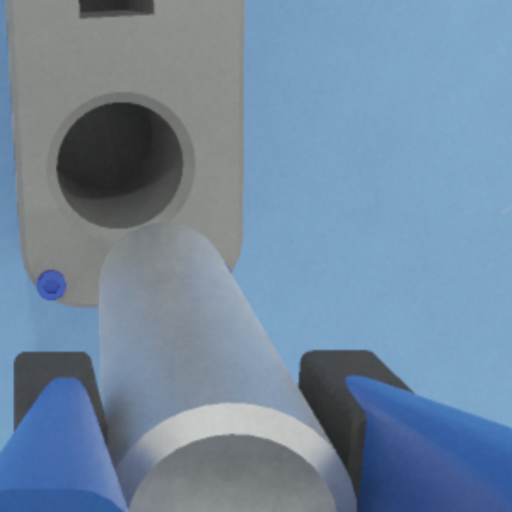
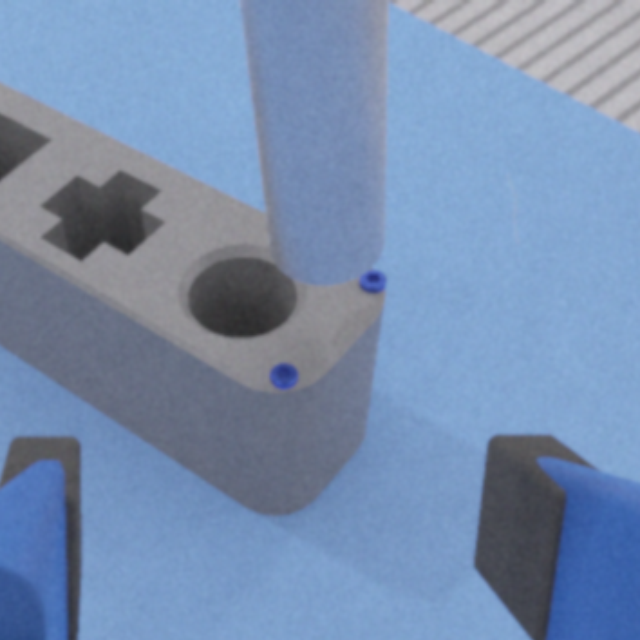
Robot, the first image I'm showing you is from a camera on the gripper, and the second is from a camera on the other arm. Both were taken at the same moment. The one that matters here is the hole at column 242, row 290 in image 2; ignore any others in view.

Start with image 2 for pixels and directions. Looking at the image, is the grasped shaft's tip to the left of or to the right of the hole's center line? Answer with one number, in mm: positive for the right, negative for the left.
17.0

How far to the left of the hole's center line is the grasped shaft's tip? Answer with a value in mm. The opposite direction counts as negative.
-17.0
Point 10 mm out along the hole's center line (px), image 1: (127, 177)
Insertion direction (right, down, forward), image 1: [-0.03, -0.30, 0.95]
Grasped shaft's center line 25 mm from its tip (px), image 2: (321, 149)
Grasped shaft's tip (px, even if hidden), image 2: (327, 249)

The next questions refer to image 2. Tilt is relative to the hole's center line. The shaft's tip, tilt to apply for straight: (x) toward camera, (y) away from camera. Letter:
x

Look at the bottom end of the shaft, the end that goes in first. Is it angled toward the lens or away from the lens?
away
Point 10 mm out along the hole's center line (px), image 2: (241, 256)
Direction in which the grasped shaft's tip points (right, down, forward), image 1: [0.05, -0.26, 0.96]
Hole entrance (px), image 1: (121, 168)

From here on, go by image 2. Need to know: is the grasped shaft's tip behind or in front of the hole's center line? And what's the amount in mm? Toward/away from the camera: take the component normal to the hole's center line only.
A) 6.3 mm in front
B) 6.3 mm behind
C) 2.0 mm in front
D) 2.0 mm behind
A

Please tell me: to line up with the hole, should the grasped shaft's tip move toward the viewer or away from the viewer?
Away

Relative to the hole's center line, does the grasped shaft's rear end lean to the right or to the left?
Left

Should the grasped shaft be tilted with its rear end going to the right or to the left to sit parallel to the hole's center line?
Right
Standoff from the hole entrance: 18.4 mm
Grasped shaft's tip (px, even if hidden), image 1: (162, 283)
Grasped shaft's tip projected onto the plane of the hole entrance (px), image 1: (148, 259)
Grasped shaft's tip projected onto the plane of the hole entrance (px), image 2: (322, 312)
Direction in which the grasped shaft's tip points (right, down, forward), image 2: [0.19, 0.55, 0.82]
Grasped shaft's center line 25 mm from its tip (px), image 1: (171, 318)

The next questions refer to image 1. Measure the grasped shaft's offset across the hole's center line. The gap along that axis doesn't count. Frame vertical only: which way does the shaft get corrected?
Toward the top

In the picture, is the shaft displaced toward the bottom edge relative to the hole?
Yes

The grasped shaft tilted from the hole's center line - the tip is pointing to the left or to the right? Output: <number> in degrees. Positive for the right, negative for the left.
5

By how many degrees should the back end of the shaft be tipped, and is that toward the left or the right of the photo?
5°, toward the right.

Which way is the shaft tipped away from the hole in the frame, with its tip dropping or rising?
dropping

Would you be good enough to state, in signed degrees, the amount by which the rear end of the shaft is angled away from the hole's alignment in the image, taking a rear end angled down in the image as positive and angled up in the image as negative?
-3°
